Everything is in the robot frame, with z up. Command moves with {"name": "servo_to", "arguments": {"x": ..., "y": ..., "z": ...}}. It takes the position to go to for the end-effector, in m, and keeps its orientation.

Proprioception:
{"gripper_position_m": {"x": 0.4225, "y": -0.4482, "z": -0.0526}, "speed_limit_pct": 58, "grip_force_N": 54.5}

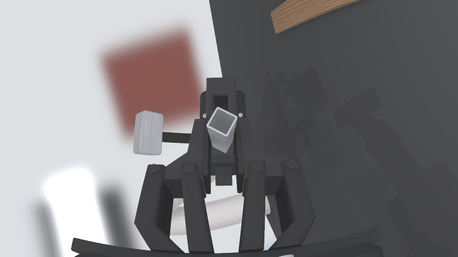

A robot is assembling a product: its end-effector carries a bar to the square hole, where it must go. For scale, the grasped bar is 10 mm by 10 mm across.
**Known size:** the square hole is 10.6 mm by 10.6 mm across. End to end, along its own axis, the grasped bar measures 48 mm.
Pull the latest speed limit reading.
58%
